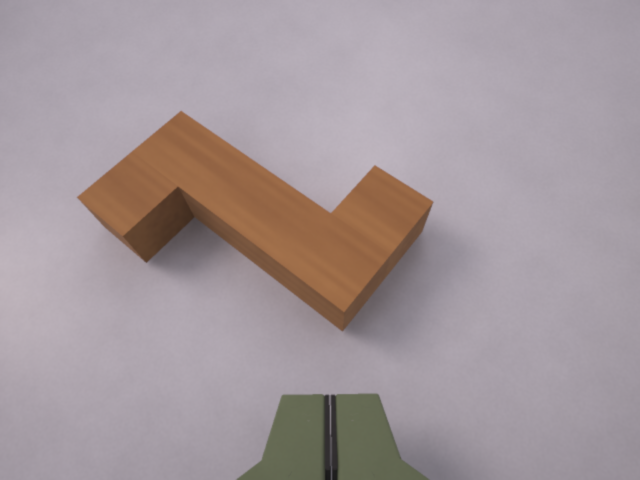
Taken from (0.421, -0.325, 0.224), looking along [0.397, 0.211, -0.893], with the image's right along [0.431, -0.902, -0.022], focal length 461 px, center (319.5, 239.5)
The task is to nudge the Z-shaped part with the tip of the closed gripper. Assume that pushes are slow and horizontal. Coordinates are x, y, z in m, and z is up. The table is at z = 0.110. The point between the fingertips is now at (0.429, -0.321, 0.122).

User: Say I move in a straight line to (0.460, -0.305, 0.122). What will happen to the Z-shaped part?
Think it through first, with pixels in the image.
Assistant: The push goes from (330, 421) to (324, 267).
In the image, it goes mostly up.
The center of mass is at (257, 215). Projected to the push's height, it's at (255, 207).
The push's line passes right of the center of mass.
Pushing up, right of the center of mass, turns it counterclockwise.
Answer: It slides, and turns counterclockwise by about 15° (seen from above).
